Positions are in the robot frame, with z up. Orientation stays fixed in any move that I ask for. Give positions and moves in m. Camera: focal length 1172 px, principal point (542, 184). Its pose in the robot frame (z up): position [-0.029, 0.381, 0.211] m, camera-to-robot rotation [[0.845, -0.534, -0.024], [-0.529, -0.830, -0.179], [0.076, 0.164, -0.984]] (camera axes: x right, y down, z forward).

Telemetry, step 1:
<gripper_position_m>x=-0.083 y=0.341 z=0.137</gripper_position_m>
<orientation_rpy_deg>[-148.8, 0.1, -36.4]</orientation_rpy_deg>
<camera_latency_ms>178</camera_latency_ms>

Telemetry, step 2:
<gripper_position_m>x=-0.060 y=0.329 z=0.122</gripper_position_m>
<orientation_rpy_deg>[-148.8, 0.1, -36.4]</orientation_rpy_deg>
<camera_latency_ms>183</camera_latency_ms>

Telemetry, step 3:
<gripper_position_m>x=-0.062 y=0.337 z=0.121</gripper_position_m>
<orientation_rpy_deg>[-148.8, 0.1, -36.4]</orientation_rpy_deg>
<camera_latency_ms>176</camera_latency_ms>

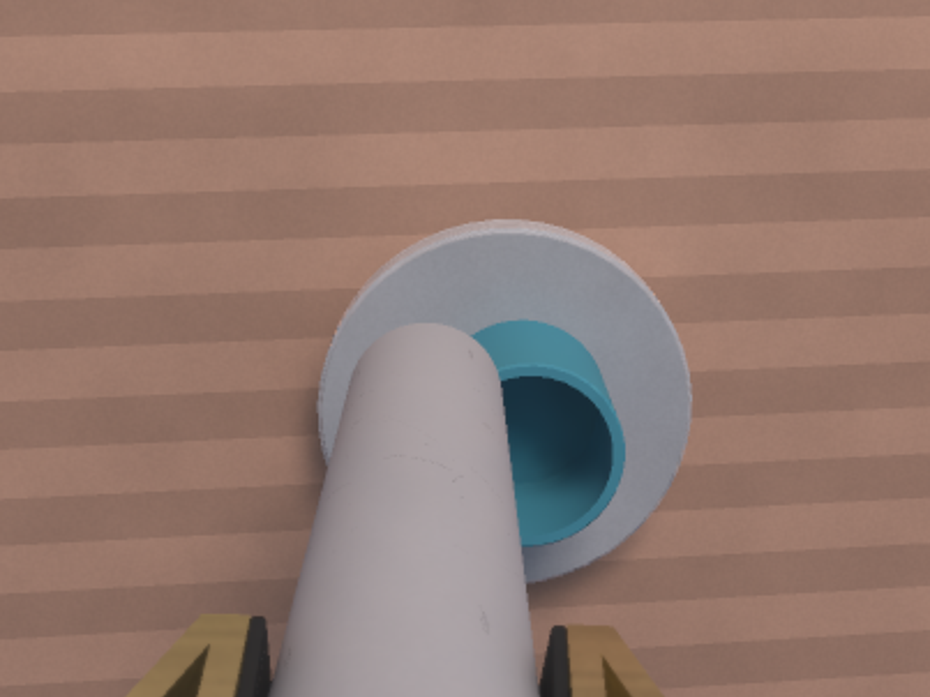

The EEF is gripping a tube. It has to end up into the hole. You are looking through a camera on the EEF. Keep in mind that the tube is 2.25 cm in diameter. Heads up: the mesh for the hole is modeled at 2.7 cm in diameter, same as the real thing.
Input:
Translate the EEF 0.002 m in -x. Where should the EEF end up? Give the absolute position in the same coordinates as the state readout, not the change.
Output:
x=-0.064 y=0.337 z=0.121
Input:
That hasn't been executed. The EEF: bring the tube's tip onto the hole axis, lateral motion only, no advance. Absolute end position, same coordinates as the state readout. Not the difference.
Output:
x=-0.056 y=0.316 z=0.121
